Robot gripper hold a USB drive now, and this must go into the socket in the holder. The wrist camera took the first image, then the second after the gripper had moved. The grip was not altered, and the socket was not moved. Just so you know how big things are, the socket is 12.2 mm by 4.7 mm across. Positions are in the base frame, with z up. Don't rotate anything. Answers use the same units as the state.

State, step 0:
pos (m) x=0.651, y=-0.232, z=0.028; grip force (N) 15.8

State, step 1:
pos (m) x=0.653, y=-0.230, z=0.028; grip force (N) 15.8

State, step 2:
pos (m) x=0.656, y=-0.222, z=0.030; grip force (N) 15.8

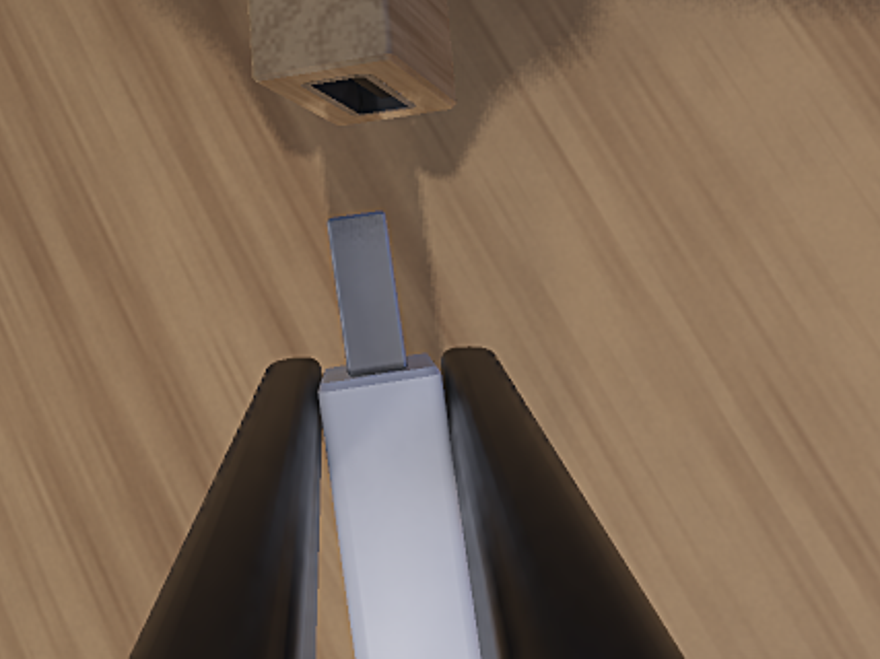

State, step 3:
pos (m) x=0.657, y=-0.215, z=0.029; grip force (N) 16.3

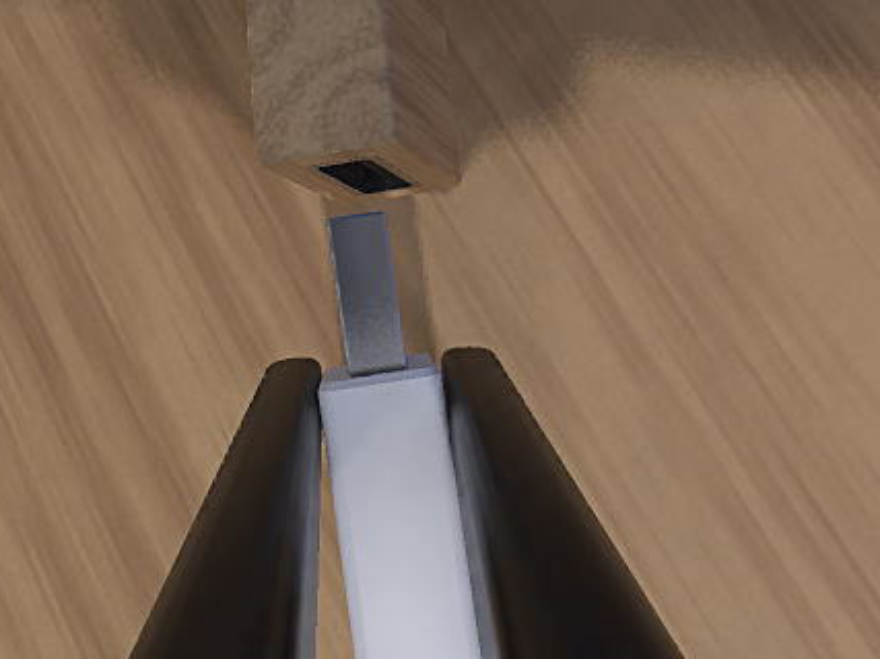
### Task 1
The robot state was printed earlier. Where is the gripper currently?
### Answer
x=0.657, y=-0.215, z=0.029

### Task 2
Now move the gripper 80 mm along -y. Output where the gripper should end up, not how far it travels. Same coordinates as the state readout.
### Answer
x=0.657, y=-0.295, z=0.029
